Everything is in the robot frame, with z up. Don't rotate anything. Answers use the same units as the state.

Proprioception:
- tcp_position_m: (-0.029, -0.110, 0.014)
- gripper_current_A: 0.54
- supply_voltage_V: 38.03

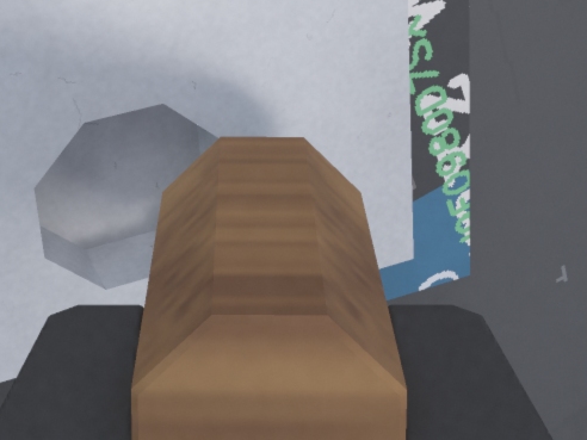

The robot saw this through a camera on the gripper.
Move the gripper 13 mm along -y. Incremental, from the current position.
(0.000, -0.013, 0.000)
